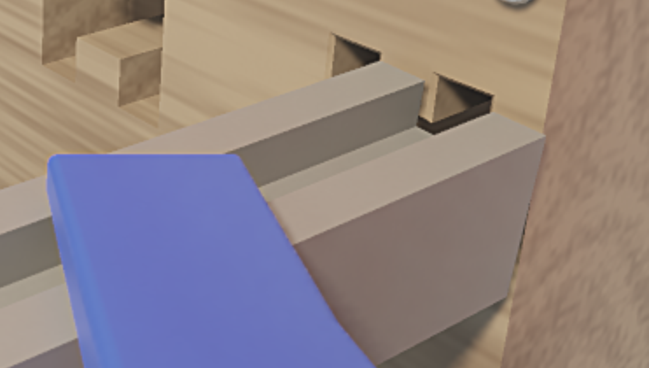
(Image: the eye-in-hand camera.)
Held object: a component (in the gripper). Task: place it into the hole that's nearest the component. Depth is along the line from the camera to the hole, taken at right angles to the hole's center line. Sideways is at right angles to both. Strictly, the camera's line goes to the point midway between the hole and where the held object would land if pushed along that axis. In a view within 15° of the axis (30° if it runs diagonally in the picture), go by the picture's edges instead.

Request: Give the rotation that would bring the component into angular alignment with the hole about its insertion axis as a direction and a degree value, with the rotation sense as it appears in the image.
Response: anticlockwise 3 deg
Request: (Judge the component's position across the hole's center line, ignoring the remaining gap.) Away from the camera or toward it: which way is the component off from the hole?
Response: toward
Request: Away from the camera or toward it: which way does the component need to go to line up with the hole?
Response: away
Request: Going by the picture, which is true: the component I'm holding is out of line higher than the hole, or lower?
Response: lower
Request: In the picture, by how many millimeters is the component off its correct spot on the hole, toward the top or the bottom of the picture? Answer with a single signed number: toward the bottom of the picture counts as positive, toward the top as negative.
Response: +5.3 mm
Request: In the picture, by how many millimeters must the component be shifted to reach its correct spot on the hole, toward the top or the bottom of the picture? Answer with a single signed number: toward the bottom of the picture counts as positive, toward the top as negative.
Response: -5.3 mm
